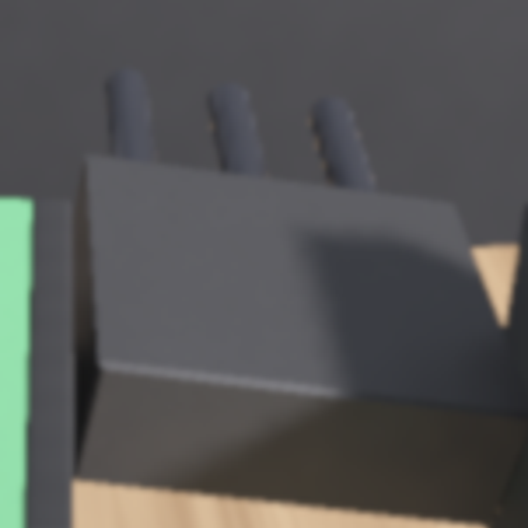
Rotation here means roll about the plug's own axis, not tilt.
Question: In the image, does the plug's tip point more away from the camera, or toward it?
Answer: away

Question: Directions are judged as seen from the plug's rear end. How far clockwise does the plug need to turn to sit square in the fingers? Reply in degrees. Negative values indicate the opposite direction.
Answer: -10

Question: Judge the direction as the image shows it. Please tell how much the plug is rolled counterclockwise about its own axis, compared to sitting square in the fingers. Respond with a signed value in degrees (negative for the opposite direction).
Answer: -10
